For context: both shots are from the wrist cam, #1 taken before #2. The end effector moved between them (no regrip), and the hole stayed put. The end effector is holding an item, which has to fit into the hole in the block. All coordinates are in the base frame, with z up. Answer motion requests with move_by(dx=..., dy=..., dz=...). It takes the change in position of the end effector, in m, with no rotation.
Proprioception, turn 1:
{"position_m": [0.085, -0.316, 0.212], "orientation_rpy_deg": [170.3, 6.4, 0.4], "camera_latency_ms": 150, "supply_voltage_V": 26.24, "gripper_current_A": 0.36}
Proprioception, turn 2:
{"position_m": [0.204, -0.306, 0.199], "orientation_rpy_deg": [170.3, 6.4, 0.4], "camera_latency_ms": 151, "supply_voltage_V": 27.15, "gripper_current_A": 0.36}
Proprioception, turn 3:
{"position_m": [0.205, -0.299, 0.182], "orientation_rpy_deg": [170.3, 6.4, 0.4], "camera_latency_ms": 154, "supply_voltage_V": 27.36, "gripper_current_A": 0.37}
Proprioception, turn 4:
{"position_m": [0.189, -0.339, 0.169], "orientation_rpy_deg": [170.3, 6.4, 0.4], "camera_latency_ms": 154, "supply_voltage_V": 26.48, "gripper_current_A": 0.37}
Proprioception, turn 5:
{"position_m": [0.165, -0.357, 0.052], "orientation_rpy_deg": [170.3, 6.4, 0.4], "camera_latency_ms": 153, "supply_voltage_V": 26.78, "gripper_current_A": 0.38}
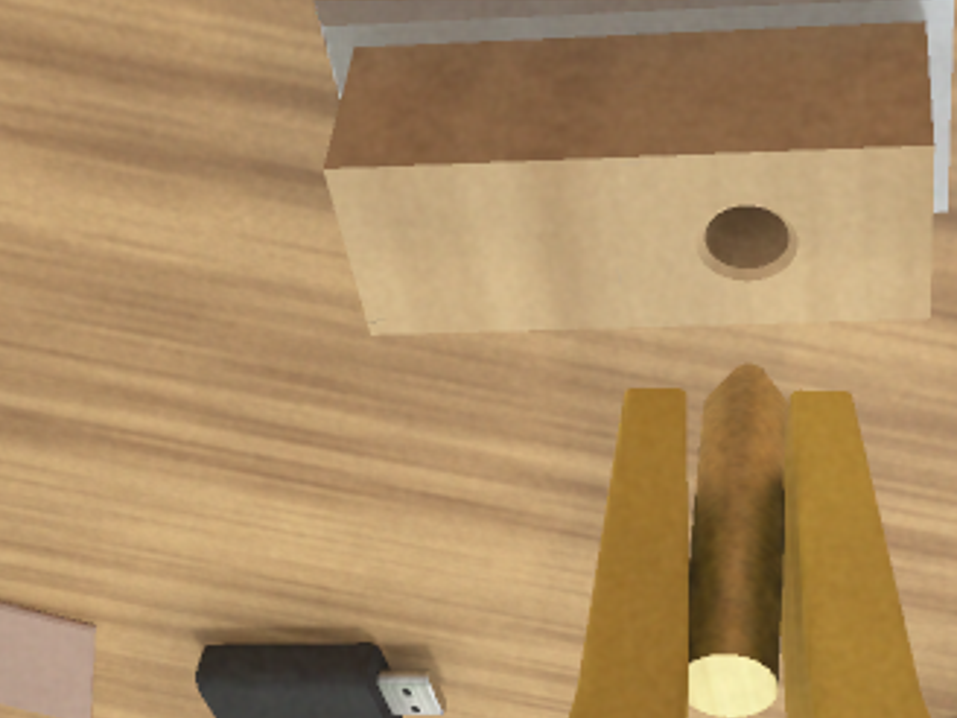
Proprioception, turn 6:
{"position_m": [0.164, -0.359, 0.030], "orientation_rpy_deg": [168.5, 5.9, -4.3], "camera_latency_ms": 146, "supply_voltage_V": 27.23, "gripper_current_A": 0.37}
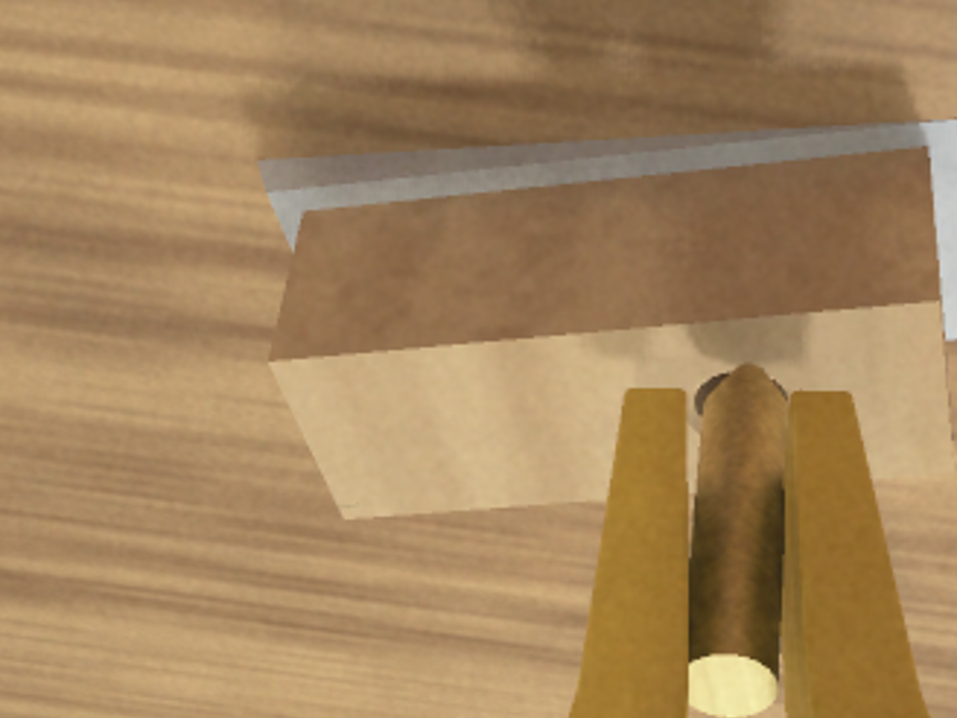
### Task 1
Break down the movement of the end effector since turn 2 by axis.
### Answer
[-0.040, -0.053, -0.169]
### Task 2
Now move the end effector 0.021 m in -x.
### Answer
move_by(dx=-0.021, dy=0.000, dz=0.000)
